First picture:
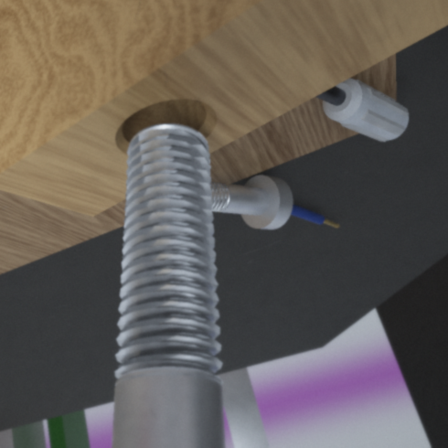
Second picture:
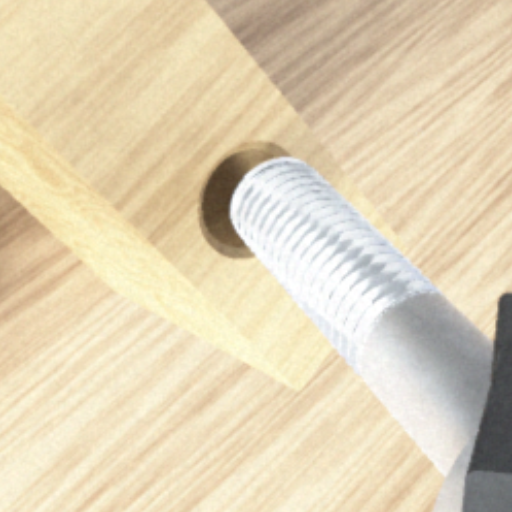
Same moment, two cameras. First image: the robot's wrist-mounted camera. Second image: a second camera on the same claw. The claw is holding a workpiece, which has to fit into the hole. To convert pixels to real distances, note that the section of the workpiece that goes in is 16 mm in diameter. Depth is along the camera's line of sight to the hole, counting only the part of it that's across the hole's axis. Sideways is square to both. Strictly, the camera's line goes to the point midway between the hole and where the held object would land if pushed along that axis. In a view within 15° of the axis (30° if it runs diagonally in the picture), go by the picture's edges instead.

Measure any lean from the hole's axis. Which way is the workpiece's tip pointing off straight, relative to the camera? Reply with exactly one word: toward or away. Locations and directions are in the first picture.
away

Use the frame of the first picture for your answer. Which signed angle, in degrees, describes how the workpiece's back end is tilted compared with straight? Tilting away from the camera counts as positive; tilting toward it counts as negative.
-11°

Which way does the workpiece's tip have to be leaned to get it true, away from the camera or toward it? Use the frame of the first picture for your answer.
Toward

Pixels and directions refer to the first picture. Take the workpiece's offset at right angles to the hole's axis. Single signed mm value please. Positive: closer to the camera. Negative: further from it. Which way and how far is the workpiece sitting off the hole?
-2.8

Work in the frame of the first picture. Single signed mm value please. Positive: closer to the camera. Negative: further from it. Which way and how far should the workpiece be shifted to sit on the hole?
2.8

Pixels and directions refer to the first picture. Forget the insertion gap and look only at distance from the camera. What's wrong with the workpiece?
Too far from the camera.

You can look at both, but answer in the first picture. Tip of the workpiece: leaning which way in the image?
Right

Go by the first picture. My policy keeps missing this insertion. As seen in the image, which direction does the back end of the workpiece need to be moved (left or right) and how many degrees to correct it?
Right, 12 degrees

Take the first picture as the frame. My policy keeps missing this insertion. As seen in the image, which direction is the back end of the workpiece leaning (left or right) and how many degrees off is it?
Left, 12 degrees
